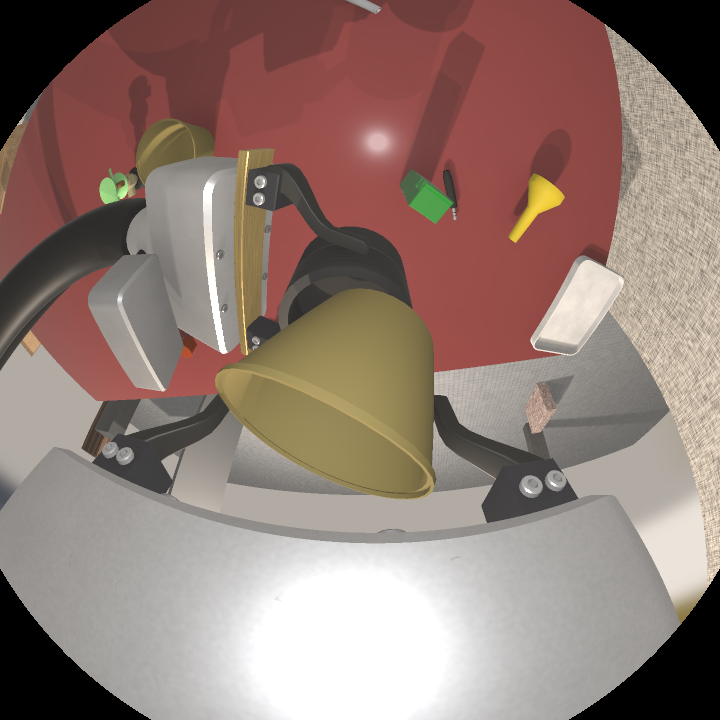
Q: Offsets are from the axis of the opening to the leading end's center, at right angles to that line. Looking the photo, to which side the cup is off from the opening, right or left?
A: Right
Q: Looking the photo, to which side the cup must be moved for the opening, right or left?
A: Left
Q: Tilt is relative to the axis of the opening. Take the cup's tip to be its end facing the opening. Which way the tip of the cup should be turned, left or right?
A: It should be turned to the left.
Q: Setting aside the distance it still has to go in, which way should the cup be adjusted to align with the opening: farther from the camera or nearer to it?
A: Farther
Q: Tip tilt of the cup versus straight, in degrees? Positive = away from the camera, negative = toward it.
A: -2°
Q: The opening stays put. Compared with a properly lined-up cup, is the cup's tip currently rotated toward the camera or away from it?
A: The tip is rotated 2° toward the camera.
